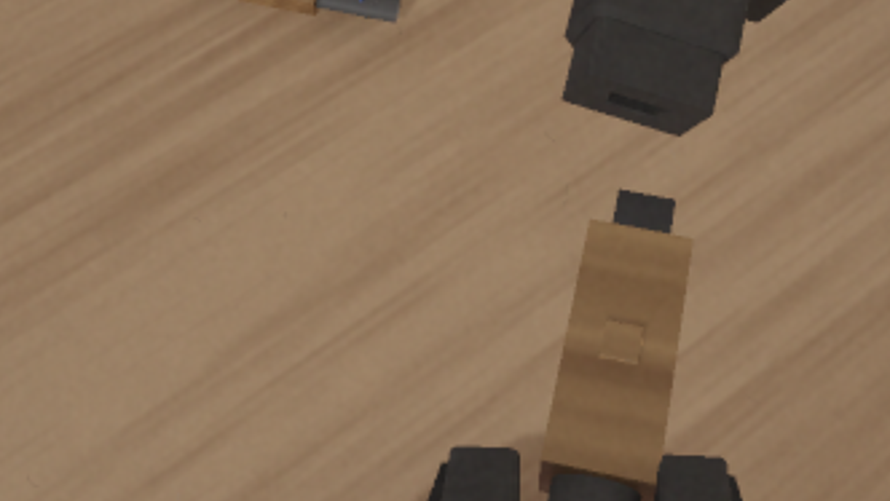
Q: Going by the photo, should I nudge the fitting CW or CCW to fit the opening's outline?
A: Nudge it 16° CW.
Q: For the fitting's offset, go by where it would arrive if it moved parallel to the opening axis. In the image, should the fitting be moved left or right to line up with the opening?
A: Left
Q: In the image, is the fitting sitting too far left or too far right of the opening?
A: Right
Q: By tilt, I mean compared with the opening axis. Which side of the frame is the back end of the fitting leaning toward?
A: Right
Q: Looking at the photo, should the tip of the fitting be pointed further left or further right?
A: It should be pointed further right.
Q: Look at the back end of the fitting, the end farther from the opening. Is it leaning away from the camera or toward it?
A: Toward it
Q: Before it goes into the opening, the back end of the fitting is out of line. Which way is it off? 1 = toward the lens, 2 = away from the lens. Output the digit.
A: 1
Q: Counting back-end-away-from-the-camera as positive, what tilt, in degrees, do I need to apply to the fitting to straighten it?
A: 16 degrees
